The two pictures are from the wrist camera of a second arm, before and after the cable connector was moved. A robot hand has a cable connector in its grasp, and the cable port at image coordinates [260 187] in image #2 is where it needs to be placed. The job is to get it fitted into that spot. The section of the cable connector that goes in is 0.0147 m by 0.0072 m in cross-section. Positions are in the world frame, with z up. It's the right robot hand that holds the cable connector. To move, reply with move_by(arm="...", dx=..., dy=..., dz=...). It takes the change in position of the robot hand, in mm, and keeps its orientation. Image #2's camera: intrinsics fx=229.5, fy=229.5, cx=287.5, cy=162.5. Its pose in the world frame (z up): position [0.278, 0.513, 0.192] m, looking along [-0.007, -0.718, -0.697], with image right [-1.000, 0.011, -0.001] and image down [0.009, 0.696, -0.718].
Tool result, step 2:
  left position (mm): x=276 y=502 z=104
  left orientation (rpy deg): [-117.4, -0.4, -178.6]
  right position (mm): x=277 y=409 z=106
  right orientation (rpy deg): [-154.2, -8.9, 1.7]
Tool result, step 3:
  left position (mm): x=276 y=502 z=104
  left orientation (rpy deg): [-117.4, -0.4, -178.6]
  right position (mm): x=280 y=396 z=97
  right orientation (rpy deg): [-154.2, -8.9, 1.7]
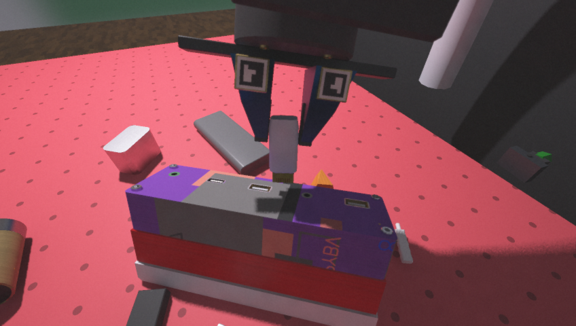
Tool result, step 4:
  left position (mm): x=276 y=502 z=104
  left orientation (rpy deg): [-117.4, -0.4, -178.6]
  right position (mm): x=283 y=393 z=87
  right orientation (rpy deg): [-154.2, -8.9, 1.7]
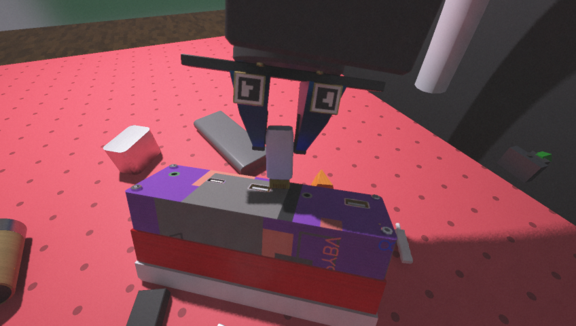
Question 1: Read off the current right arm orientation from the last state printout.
[-154.2, -8.9, 1.7]

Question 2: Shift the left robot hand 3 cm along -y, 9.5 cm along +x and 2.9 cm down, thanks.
move_by(arm="left", dx=95, dy=-30, dz=-29)
